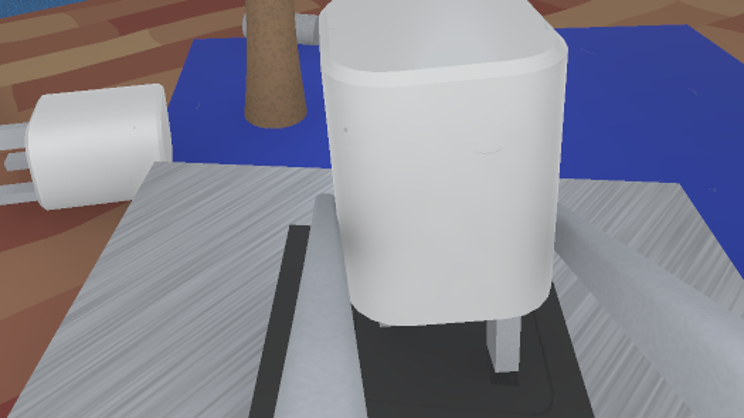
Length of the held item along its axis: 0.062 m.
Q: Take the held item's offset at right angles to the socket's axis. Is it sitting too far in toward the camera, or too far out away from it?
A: Too far in toward the camera
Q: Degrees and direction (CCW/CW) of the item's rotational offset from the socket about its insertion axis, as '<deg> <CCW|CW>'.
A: 6 CCW
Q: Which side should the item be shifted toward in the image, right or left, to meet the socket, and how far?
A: Right, 1.1 mm
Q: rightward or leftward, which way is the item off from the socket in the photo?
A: leftward
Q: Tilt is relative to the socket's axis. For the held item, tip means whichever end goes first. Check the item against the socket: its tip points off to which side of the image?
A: Right
